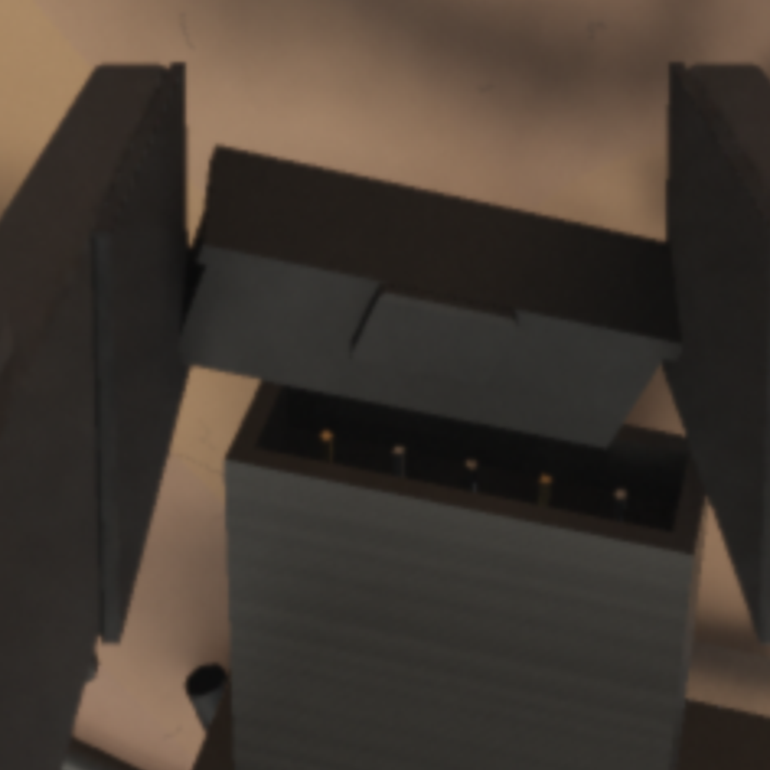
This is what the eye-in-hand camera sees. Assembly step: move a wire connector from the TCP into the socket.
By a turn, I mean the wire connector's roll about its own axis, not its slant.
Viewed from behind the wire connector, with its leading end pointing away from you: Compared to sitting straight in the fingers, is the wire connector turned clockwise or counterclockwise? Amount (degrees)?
2° clockwise

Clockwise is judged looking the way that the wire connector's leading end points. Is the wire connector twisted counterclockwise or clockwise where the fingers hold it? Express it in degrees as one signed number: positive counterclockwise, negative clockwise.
-2
